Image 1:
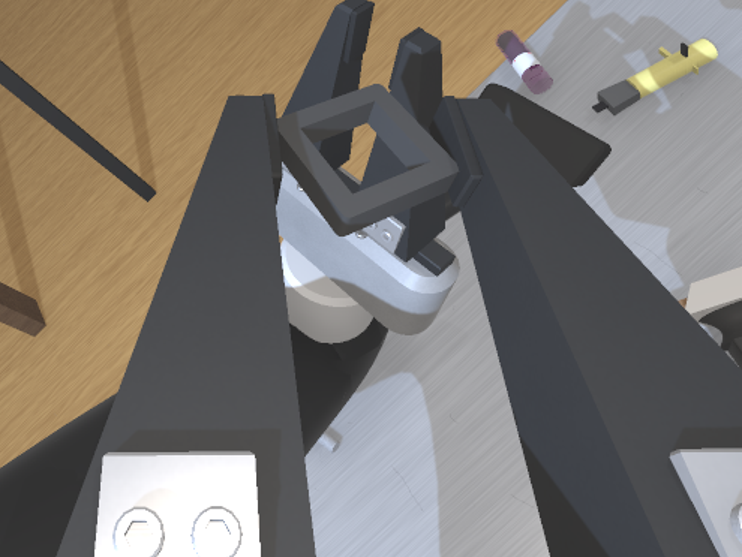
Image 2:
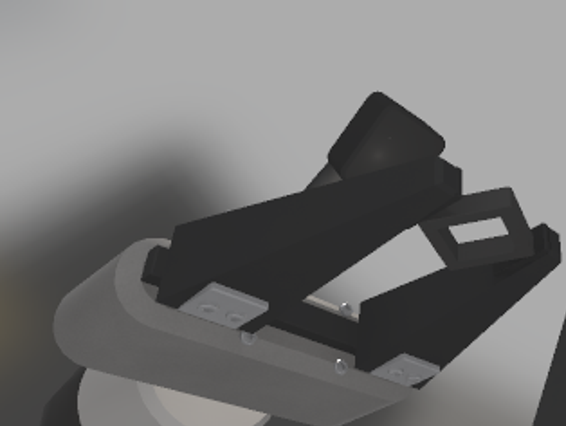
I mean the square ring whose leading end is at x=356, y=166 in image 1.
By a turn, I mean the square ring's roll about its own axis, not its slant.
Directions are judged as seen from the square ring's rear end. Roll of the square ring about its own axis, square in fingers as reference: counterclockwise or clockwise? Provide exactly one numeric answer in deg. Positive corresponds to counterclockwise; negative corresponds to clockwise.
+26.0
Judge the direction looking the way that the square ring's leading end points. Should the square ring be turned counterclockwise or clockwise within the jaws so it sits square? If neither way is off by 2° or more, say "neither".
clockwise
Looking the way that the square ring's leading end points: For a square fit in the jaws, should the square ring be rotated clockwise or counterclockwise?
clockwise
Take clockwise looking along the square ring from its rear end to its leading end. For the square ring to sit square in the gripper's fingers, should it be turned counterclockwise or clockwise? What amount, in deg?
clockwise, 26.0°
